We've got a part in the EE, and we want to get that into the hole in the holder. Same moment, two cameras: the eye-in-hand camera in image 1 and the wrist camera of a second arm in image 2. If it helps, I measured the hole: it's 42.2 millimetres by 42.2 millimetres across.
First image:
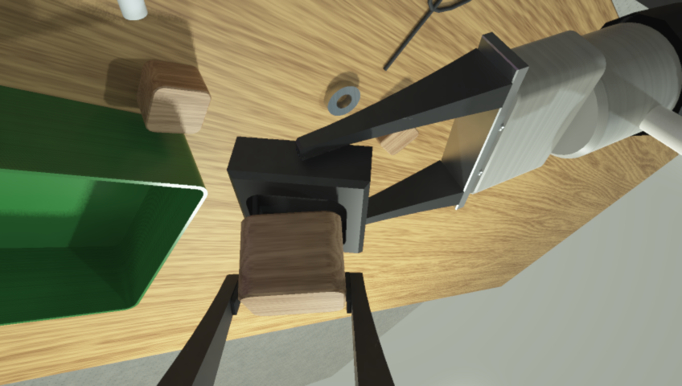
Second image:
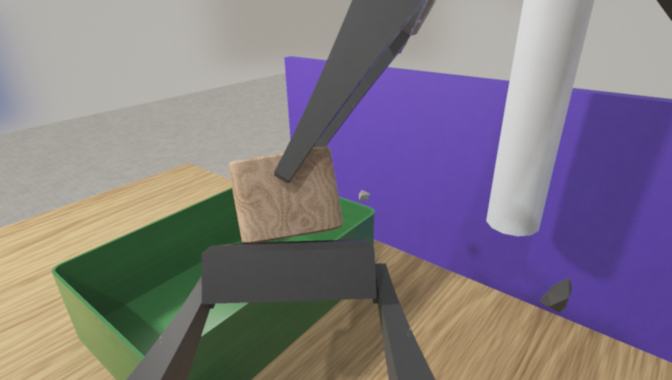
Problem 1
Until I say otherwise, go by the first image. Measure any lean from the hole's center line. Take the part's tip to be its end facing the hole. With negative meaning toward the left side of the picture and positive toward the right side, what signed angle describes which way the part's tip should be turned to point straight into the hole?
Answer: +10°
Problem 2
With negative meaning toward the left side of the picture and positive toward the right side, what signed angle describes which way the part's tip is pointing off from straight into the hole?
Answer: -10°
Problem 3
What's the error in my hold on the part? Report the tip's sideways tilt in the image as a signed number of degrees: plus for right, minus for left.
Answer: -10°
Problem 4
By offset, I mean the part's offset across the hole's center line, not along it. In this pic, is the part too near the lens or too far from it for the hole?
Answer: Too near
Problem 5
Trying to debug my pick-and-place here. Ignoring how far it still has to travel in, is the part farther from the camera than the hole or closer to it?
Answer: Closer
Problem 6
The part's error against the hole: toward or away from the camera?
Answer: Toward
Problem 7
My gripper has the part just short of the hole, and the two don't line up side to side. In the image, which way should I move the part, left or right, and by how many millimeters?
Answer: Right, 1.3 mm
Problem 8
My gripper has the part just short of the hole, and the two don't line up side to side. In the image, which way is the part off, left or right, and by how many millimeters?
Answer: Left, 1.3 mm
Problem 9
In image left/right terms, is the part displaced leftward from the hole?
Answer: Yes
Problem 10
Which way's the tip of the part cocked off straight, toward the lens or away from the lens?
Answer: Toward
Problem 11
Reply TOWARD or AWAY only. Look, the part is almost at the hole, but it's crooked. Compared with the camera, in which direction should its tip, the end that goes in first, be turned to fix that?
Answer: AWAY
